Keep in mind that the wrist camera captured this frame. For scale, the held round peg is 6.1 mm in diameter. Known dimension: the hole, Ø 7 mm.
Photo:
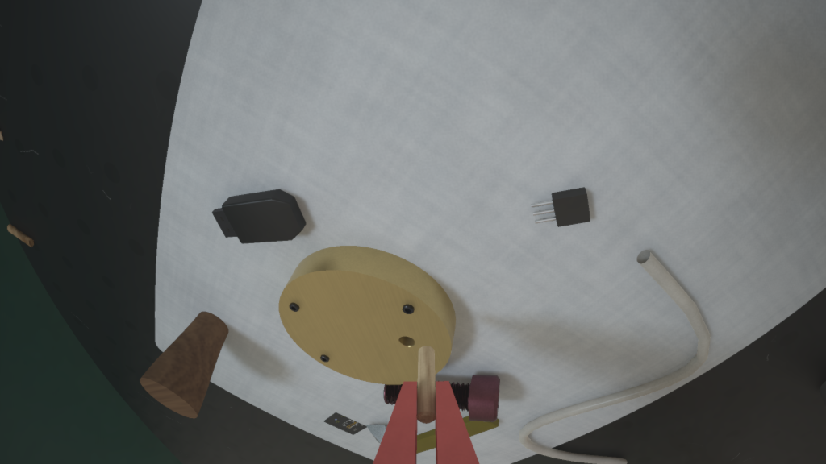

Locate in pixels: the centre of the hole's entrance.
(406, 341)
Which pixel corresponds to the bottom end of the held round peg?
(426, 350)
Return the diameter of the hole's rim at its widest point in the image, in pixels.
16 px
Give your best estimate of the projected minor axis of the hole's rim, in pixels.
9 px
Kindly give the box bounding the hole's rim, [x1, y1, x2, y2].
[399, 336, 414, 346]
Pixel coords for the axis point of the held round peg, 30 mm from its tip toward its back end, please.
(426, 410)
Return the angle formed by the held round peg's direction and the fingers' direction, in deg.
0.0 degrees
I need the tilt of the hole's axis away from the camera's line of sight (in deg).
54.6 degrees
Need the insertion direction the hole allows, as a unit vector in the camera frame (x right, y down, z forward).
[0.19, -0.61, 0.77]
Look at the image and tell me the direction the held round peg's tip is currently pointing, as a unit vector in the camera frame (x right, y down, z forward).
[0.02, -0.42, 0.91]
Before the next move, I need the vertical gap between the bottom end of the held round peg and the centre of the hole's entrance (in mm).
16 mm
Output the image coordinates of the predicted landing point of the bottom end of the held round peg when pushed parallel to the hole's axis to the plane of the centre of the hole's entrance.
(433, 318)
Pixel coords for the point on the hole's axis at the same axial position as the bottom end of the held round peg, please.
(398, 371)
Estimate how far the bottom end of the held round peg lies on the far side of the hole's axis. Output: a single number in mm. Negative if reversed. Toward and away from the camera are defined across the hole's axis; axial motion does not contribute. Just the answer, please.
-20
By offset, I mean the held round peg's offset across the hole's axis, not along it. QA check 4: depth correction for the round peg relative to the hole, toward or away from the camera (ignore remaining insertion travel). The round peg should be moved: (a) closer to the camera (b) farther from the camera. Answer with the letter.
b
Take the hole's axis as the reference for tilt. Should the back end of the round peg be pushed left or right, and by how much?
Left, 7.6°
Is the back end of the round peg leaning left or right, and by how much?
Right, 7.6°
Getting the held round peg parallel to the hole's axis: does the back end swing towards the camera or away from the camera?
away
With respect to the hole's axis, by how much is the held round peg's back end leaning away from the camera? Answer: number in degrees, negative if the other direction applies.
-15.0
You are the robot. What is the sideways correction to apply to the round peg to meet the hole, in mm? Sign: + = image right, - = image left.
-9 mm
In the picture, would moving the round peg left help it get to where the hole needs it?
Yes
